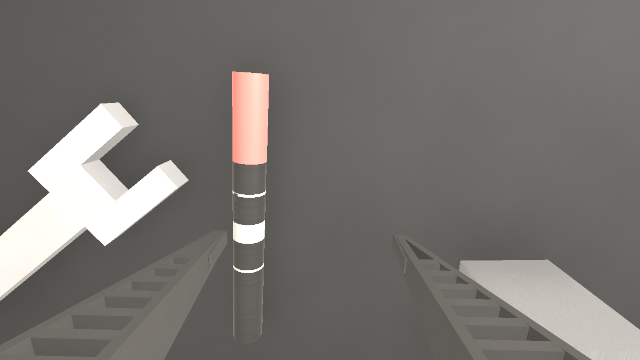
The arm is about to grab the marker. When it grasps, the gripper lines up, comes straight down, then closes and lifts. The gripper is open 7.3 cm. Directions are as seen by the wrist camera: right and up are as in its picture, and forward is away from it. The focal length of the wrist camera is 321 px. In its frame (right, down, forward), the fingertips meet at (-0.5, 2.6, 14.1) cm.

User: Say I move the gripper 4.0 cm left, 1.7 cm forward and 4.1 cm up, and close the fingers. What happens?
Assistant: It's held firmly, and lifts cleanly.
